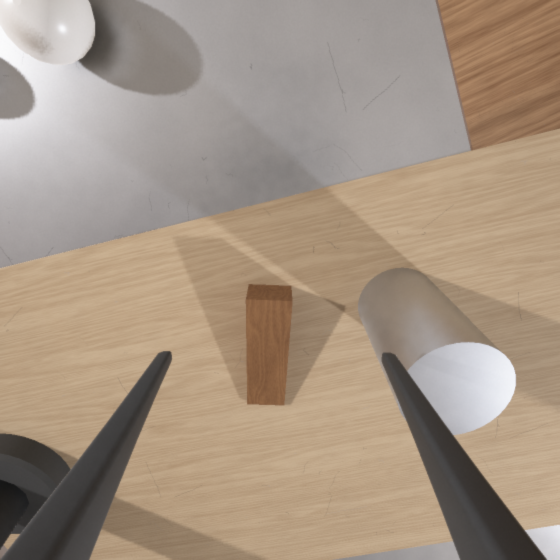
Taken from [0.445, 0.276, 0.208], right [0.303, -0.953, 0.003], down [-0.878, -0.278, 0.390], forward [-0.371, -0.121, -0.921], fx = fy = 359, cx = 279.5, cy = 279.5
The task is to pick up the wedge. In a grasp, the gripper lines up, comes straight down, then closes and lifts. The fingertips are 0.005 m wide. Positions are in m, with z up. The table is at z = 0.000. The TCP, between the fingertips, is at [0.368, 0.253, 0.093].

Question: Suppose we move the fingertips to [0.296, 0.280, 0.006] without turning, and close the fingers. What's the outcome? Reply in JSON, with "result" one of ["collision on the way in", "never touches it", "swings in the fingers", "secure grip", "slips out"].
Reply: {"result": "collision on the way in"}

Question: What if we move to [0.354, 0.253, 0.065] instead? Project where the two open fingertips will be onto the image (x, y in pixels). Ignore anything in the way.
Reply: [182, 343] and [353, 344]

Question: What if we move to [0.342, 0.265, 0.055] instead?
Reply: [158, 345] and [318, 346]

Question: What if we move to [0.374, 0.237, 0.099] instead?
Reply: [213, 362] and [432, 363]

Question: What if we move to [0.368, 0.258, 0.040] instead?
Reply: [188, 293] and [344, 294]

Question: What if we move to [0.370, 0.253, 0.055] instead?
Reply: [194, 305] and [362, 307]

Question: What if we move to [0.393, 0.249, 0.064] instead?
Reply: [210, 271] and [395, 272]

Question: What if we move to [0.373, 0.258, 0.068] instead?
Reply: [178, 308] and [361, 310]
